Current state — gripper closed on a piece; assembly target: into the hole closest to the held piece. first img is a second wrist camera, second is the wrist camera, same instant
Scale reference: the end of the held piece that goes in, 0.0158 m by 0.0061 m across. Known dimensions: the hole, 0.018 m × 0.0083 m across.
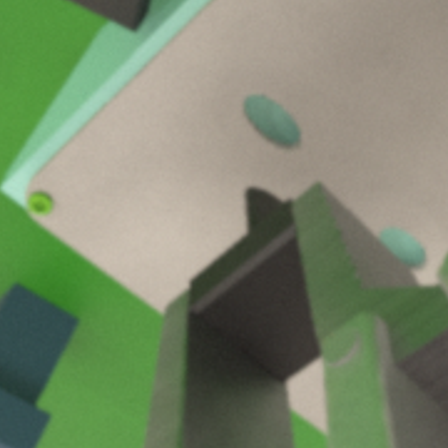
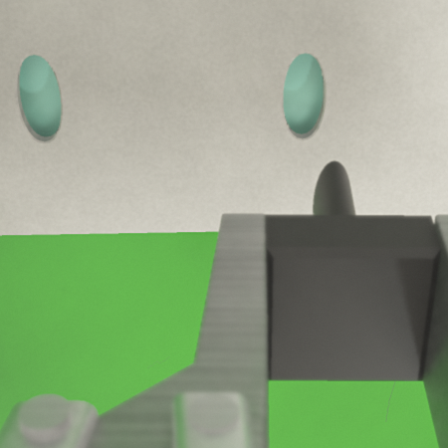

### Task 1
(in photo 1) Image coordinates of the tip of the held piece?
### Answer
[275, 215]
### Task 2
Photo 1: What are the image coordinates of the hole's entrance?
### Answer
[273, 123]
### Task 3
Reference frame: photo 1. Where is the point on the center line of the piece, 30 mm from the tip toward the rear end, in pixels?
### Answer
[288, 311]
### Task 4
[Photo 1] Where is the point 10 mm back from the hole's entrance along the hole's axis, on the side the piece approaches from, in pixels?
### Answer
[276, 143]
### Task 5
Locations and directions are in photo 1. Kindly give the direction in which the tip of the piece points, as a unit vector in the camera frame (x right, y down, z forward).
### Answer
[-0.01, -0.54, 0.84]
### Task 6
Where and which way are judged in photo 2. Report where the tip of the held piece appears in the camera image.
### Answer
[332, 204]
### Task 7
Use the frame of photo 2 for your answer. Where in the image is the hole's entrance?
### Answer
[303, 97]
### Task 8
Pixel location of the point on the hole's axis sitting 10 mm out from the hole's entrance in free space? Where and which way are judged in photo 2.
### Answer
[308, 116]
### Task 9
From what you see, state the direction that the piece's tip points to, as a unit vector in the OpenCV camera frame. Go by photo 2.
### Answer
[-0.01, -0.54, 0.84]
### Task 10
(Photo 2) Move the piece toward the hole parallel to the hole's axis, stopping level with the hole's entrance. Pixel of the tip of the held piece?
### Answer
[307, 109]
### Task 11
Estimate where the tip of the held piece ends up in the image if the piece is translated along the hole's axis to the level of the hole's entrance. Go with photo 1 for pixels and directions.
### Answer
[263, 118]
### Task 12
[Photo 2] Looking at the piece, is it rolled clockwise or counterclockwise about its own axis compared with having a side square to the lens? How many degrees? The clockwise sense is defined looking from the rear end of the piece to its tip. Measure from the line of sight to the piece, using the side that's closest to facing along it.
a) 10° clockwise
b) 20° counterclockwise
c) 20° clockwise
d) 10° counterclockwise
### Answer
a
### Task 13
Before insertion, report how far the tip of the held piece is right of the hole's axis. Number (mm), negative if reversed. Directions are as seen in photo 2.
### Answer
0.1
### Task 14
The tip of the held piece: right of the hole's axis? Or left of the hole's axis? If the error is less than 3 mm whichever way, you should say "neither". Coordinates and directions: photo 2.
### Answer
neither
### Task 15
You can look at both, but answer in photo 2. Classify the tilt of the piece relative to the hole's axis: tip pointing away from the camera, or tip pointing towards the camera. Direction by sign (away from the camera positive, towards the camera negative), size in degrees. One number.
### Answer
-2
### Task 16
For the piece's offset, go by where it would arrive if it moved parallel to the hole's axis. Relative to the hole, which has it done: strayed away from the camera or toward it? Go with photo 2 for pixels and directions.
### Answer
away
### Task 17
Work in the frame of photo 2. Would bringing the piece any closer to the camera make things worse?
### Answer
No
